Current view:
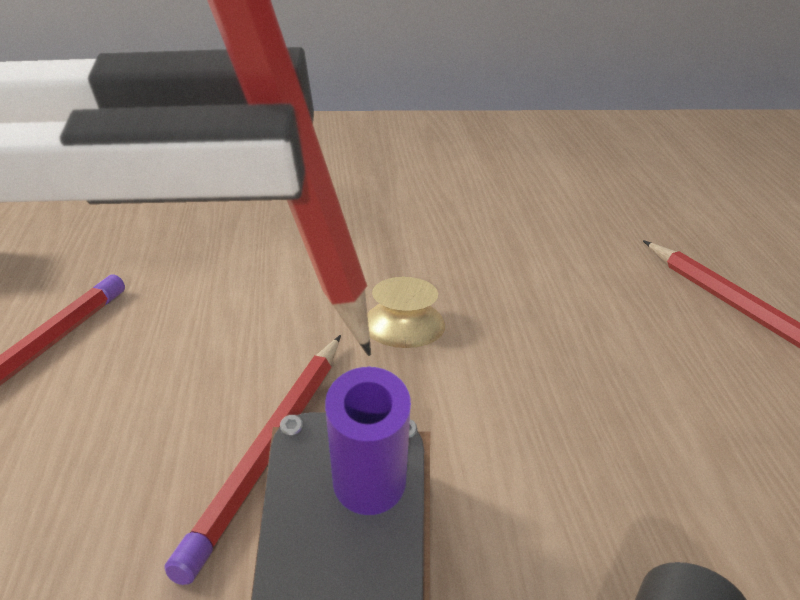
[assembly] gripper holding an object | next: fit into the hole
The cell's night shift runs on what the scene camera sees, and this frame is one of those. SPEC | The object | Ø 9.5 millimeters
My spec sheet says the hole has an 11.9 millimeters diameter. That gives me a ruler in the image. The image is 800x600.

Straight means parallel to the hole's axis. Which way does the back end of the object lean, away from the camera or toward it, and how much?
Away from the camera, 6 degrees.

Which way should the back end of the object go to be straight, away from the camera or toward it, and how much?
Toward the camera, 6 degrees.

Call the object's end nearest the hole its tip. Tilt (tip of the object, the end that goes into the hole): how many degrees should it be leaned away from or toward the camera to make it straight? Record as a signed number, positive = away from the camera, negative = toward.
6°

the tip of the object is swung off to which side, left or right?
right

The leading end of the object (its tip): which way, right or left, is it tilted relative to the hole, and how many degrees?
Right, 12°
